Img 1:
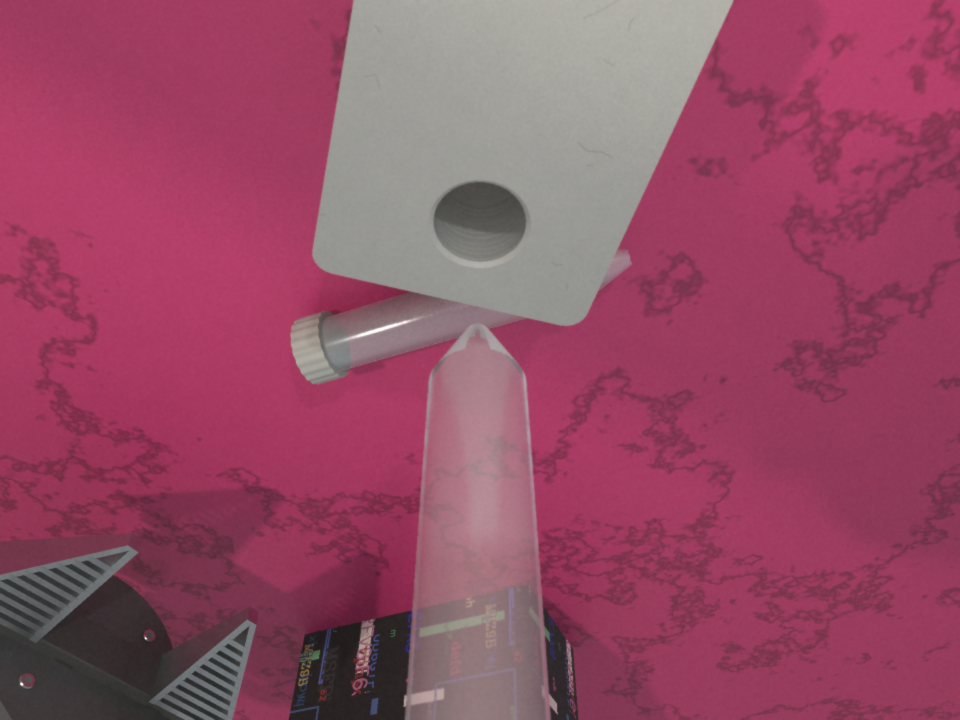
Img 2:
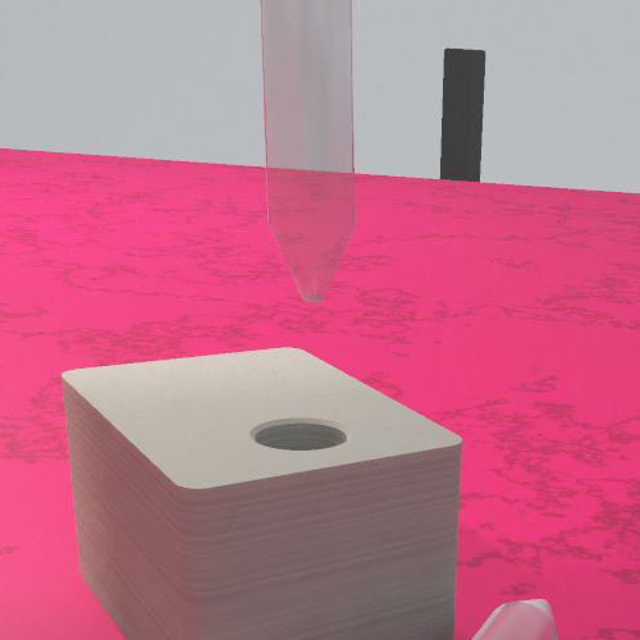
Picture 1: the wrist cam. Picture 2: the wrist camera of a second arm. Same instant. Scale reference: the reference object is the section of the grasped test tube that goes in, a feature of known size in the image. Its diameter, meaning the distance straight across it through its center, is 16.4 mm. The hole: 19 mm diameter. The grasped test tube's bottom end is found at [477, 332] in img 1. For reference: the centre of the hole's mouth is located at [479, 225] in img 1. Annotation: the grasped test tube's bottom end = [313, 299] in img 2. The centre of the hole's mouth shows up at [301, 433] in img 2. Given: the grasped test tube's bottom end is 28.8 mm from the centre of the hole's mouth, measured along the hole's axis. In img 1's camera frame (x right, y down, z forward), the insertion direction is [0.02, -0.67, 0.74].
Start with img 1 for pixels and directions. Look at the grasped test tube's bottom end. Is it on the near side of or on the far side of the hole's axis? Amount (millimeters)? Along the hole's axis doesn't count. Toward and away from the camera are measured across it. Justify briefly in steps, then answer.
Img 1: leading end at [477, 332], hole at [479, 225]
Img 2: leading end at [313, 299], hole at [301, 433]
Let g be the gap along the axis, d the offset away from img 1's camera, and s the offset to the right in img 1
s ≈ 0.1 mm
In img 1 it looks 19.0 mm out along the axis: 0.54 g + 0.84 d = 19.0
In img 2 it looks 26.2 mm out along the axis: 0.95 g - 0.25 d + 0.21 s = 26.2
Solving: g = 28.7 mm, d = 4.2 mm
So: Far side, 4.2 mm
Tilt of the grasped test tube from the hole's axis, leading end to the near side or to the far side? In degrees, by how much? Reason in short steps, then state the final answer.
If it were straight, the grasped test tube would be seen about 40° from end-on
It's seen about 37° from end-on
Its back end leans 40 - 37 = 3° to the near side, so its leading end points to the far side
So: Far side, 3 degrees
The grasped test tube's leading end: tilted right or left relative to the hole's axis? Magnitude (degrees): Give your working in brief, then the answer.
Leading end at [477, 332]
50 mm back along its center line: [477, 558]
If it were straight, that would be at [471, 568]
The difference has a component of 6.2 px right
At about 7.42 px/mm, that's 6.2 / 7.42 = 0.8 mm
Its back end leans asin(0.8 / 50) = 1° that way, so its leading end points left
So: Left, 1 degree
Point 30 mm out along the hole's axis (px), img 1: [477, 318]
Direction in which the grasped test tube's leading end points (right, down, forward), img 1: [0.00, -0.64, 0.77]
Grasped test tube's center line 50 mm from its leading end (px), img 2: [306, 23]
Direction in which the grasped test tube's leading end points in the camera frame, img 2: [-0.03, 0.94, 0.33]
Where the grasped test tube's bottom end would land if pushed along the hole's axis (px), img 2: [314, 438]
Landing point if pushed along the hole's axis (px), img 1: [479, 243]
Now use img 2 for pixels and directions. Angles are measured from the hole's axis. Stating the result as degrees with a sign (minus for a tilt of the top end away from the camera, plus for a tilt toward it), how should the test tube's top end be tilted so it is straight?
+3°
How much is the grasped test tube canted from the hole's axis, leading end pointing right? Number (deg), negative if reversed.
1
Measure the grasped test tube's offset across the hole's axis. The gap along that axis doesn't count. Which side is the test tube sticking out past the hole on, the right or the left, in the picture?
right
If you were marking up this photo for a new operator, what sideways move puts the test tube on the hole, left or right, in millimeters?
Left, 2.8 mm
